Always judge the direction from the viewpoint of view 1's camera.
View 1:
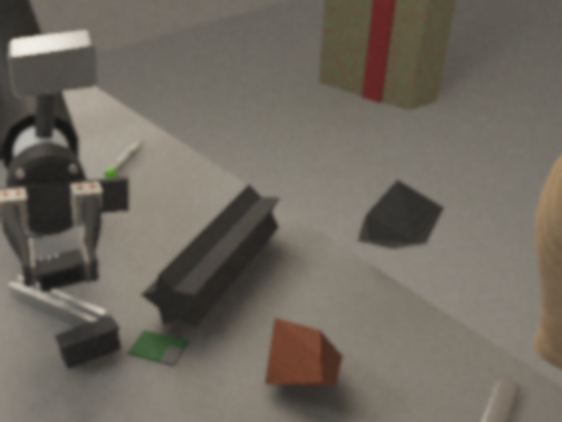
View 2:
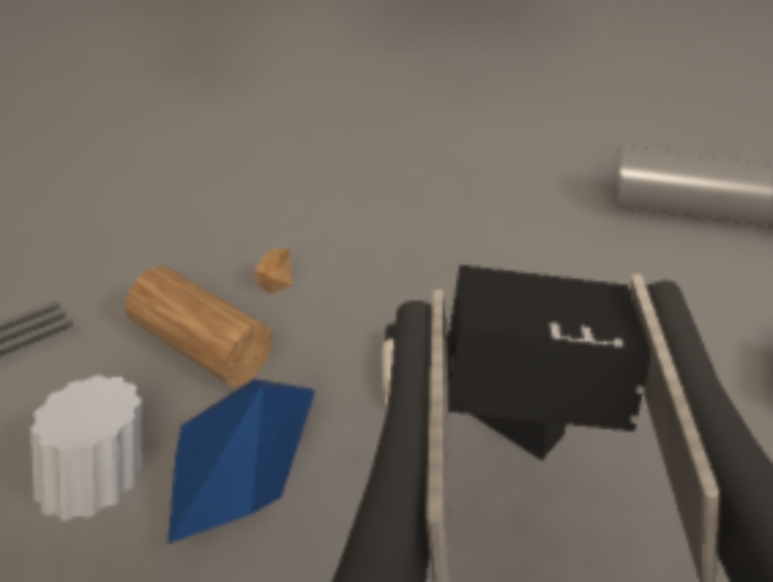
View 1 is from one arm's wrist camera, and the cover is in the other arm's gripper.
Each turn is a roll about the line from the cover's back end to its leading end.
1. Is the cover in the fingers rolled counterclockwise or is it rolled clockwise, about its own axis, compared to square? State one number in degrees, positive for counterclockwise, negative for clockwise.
12
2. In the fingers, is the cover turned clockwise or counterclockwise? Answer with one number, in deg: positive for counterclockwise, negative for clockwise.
12
